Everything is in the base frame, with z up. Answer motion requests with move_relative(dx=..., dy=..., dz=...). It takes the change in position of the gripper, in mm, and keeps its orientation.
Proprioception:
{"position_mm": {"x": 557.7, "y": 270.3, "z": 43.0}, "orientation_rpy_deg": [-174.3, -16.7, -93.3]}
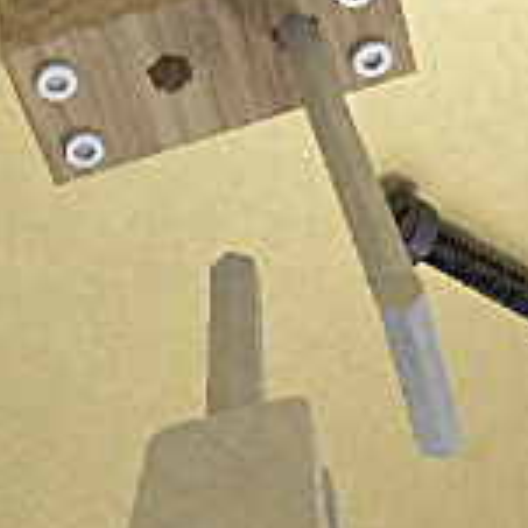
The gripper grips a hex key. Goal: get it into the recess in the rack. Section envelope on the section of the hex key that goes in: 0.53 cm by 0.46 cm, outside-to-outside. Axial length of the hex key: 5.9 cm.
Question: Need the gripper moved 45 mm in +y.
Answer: move_relative(dx=0.0, dy=45.0, dz=0.0)
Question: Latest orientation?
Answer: [-174.3, -16.7, -93.3]
